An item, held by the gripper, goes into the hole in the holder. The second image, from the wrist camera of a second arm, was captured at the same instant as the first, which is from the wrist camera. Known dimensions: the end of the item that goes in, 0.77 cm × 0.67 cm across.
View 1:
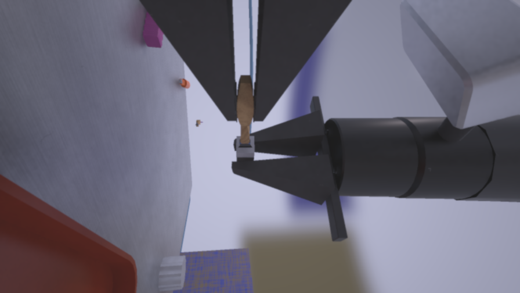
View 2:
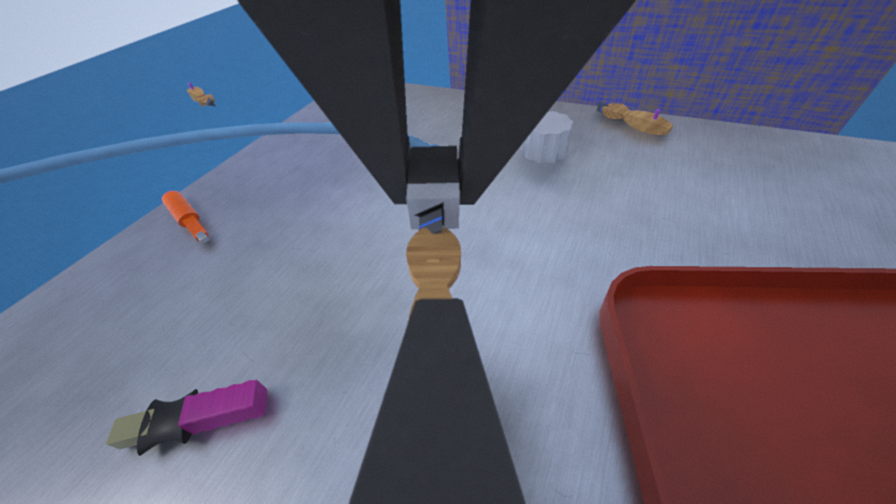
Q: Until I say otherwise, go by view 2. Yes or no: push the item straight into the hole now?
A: Yes. It's lined up and straight, so slide it straight in.
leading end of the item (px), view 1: [244, 143]
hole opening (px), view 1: [245, 144]
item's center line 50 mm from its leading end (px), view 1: [245, 90]
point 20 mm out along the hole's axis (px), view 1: [245, 127]
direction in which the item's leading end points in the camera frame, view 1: [-0.04, 0.54, 0.84]
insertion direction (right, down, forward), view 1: [-0.03, 0.55, 0.84]
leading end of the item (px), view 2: [434, 217]
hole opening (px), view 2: [434, 214]
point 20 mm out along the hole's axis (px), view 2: [433, 271]
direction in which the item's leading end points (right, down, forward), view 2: [0.00, -0.80, 0.59]
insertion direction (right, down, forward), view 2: [0.00, -0.81, 0.59]
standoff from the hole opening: 1 mm
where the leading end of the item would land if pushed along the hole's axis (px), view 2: [434, 215]
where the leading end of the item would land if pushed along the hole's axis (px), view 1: [244, 144]
